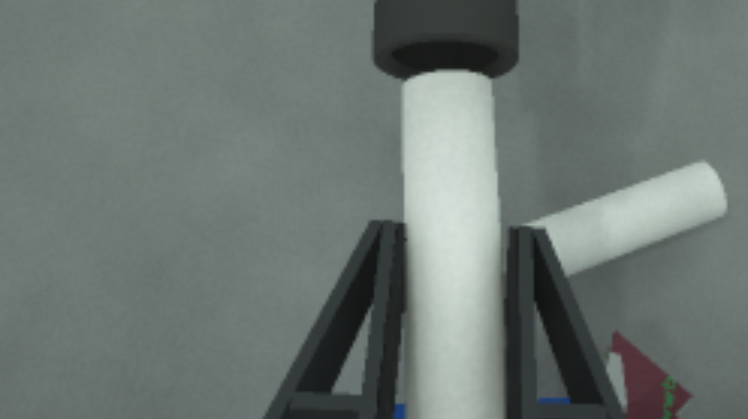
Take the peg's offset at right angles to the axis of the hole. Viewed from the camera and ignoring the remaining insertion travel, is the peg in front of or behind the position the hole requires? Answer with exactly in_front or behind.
behind
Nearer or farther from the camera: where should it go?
nearer
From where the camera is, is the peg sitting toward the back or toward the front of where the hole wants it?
back
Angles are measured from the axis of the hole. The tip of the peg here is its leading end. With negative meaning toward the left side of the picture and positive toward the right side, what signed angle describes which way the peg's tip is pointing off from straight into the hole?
-2.8°
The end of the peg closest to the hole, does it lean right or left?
It leans left.
